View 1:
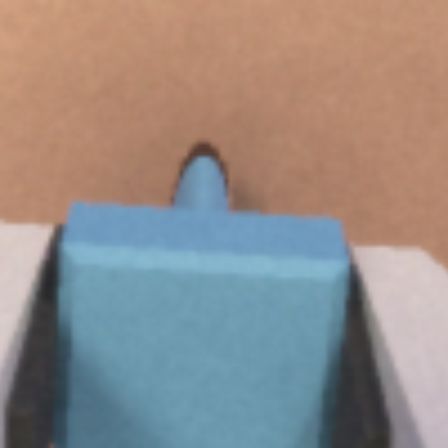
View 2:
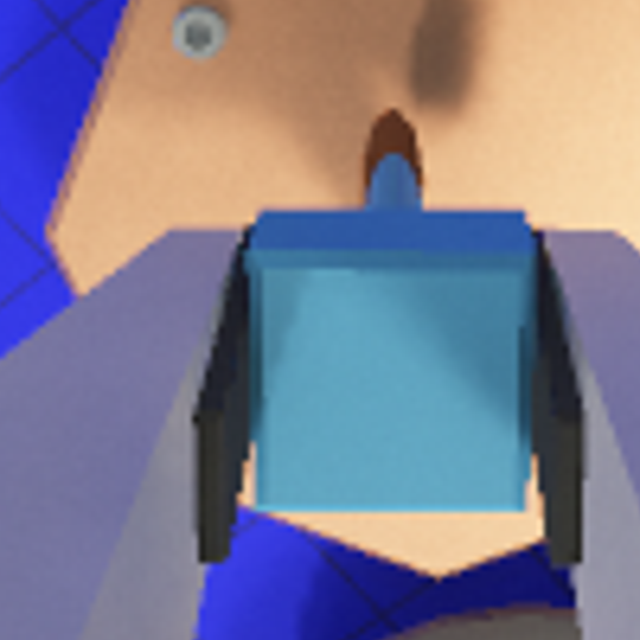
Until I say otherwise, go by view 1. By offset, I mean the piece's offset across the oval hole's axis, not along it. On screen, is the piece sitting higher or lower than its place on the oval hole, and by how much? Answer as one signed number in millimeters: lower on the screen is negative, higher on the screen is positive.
+1.1 mm
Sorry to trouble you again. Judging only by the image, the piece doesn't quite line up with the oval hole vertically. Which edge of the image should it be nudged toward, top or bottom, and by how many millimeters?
Bottom, 1.1 mm
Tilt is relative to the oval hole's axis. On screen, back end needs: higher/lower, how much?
Higher, 3°
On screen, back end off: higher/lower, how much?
Lower, 3°
